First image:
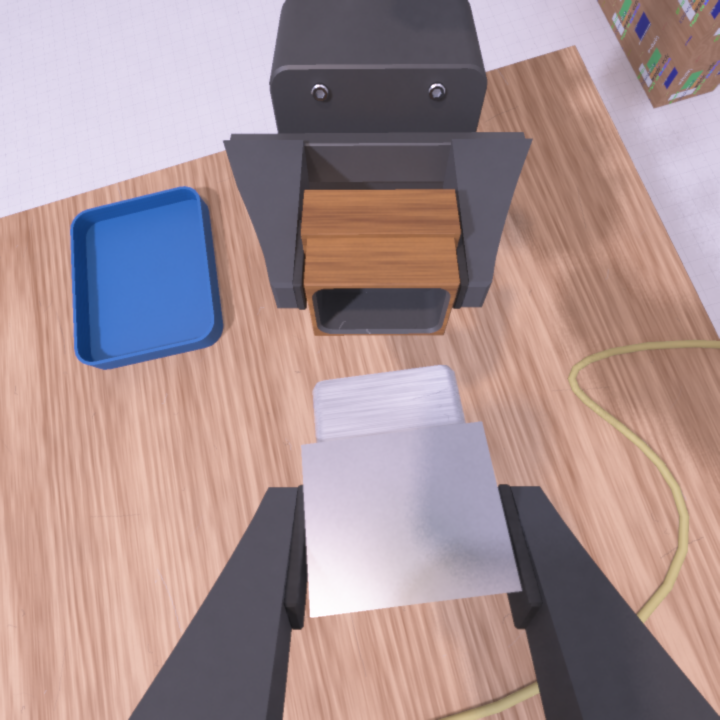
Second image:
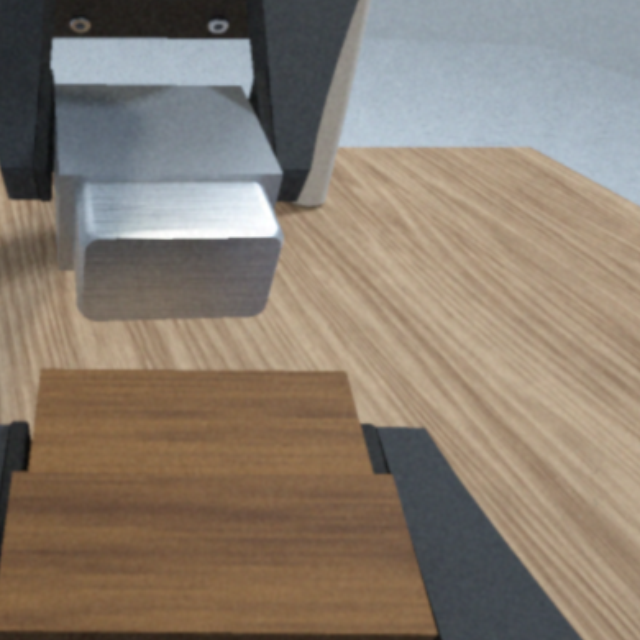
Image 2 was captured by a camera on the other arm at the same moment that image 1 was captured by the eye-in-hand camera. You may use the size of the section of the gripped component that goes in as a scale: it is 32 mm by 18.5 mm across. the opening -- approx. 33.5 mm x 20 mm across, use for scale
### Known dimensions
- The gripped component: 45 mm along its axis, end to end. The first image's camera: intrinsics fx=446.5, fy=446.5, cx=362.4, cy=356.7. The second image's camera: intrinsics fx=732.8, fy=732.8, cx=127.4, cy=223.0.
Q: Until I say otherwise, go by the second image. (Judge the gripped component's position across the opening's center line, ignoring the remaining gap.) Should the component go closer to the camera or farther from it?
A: Farther
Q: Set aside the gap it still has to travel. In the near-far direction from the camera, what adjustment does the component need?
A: Move it farther from the camera.
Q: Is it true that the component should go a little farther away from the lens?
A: Yes
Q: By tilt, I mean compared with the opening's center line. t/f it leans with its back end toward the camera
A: false
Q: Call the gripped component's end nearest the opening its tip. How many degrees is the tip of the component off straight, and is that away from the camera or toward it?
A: 2.3°, toward the camera
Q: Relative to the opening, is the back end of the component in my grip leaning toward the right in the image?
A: No
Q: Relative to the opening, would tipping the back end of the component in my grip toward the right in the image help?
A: Yes
